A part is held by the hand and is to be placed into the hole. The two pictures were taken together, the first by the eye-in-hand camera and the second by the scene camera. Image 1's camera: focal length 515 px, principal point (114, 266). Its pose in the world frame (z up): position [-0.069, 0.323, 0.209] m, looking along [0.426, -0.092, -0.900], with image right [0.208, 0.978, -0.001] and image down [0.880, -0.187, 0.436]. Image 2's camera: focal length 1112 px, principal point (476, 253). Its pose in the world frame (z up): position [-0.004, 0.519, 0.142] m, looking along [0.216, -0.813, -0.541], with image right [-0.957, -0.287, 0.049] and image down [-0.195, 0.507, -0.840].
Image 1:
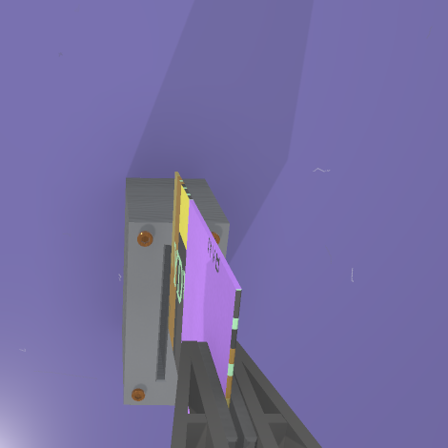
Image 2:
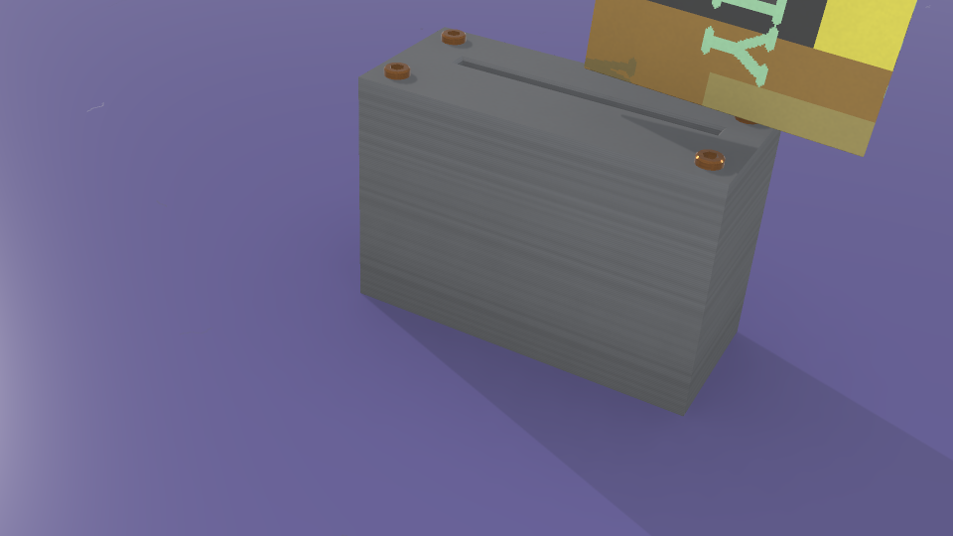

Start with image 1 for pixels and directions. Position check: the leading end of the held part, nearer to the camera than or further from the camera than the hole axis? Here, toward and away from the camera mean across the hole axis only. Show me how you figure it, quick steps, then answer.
Image 1: tip at (172, 253), hole at (165, 317)
Image 2: tip at (717, 110), hole at (583, 93)
Let g be the gap along the axis, d the offset away from image 1's camera, and s the offset to the right in image 1
s ≈ 6.7 mm
In image 1 it looks -20.2 mm out along the axis: 0.53 g + 0.85 d - 0.03 s = -20.2
In image 2 it looks -0.6 mm out along the axis: 0.91 g + 0.06 d - 0.4 s = -0.6
Solving: g = 4.0 mm, d = -26.0 mm
So: nearer
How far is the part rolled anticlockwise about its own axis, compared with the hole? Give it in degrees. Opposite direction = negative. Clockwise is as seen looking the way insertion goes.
+1
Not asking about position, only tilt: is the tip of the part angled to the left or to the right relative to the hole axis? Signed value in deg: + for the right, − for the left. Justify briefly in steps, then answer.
Tip at (172, 253)
50 mm back along its center line: (194, 328)
If it were straight, that would be at (193, 339)
The difference has a component of 3.0 px to the right
At about 4.22 px/mm, that's 3.0 / 4.22 = 0.7 mm
Its back end leans asin(0.7 / 50) = 1° that way, so its tip points to the left
So: -1
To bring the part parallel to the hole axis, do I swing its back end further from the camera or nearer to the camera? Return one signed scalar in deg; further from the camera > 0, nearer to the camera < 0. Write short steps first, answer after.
If it were straight, the part would be seen about 25° from end-on
It's seen about 22° from end-on
Its back end leans 25 - 22 = 3° nearer to the camera, so its tip points further from the camera
So: +3
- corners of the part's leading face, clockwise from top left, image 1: (174, 176), (177, 176), (170, 322), (168, 322)
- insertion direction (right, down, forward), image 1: [0.00, -0.44, 0.90]
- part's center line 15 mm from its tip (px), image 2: (736, 34)
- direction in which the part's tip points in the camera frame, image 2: [-0.10, 0.82, 0.56]
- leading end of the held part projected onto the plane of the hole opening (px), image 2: (714, 130)
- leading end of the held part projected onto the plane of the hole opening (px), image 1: (171, 248)
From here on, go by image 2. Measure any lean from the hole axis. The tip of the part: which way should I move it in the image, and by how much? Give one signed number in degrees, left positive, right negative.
-3°
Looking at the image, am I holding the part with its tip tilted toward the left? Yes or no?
Yes
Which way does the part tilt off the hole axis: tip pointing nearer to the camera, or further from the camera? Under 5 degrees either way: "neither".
neither
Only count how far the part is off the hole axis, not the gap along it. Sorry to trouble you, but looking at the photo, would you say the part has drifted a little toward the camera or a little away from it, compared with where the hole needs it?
toward
